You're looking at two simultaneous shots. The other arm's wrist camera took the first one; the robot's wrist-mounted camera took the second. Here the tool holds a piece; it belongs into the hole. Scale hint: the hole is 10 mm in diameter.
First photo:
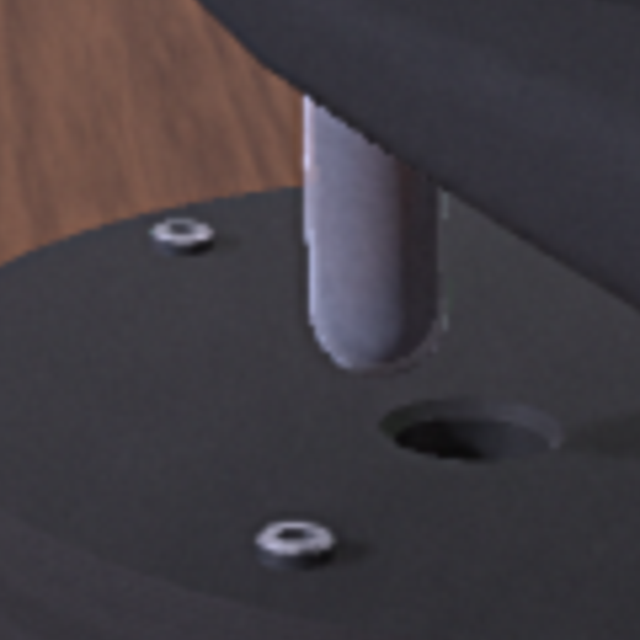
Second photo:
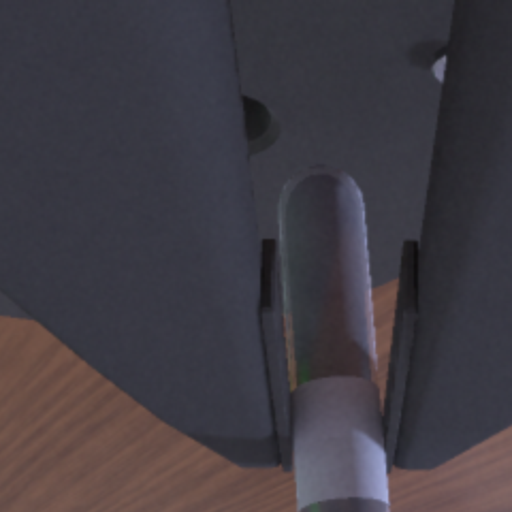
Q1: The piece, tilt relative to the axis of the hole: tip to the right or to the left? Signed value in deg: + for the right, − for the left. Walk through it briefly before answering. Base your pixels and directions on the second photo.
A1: Tip at (318, 171)
30 mm back along its center line: (339, 461)
If it were straight, that would be at (313, 463)
The difference has a component of 25.7 px to the right
At about 10.54 px/mm, that's 25.7 / 10.54 = 2.4 mm
Its tail end leans asin(2.4 / 30) = 5° that way, so its tip points to the left
Final answer: -5

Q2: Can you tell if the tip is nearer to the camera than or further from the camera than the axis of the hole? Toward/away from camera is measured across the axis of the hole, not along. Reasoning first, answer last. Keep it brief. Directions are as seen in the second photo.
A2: The second photo: tip at (318, 171), hole at (222, 126)
The first photo: tip at (382, 370), hole at (472, 428)
Let g be the gap along the axis, d the offset away from the second photo's camera, and s the offset to the right in the second photo
s ≈ 9.8 mm
In the second photo it looks 3.6 mm out along the axis: 0.85 g + 0.53 d - 0.02 s = 3.6
In the first photo it looks -5.7 mm across the axis (right is positive): -0.6 d - 0.8 s = -5.7
Solving: g = 6.7 mm, d = -3.6 mm
Final answer: nearer
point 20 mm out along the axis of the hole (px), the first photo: (484, 128)
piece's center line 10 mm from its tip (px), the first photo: (377, 217)
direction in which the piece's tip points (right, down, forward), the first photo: [-0.02, 0.93, 0.37]
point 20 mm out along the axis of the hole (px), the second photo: (216, 309)
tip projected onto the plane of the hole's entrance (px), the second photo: (319, 110)
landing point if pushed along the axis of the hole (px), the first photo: (378, 472)

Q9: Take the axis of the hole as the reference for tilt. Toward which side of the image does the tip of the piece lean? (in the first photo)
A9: Right

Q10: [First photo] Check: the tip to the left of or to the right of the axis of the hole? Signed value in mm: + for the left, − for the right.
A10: +5.8

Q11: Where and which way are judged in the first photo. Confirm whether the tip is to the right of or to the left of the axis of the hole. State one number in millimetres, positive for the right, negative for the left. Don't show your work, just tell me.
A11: -5.8

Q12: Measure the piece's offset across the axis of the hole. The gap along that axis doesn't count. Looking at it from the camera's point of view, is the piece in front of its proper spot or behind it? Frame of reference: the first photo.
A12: front
